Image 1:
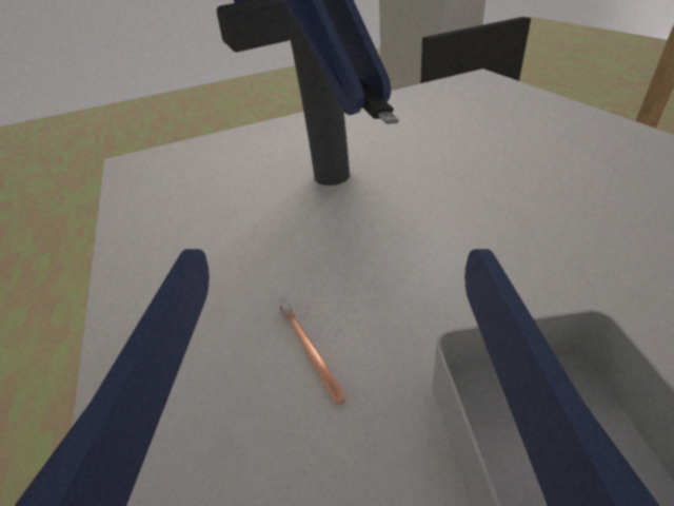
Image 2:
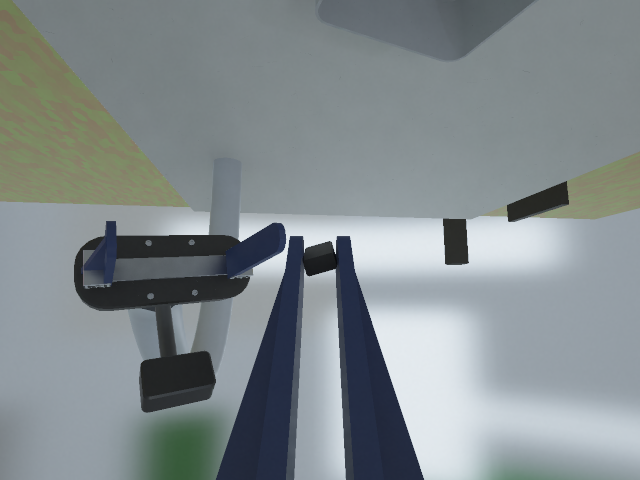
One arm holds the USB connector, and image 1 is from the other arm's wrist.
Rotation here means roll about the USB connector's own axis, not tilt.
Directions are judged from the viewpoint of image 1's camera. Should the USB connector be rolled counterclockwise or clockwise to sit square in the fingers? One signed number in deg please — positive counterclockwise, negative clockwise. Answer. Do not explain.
16.0
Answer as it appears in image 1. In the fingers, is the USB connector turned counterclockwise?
No
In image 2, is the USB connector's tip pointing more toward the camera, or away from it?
Away
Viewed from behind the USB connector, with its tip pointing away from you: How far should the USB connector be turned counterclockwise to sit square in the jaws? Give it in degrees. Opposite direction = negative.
-16.0
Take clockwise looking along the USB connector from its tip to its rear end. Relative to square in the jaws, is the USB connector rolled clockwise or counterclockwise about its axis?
Clockwise
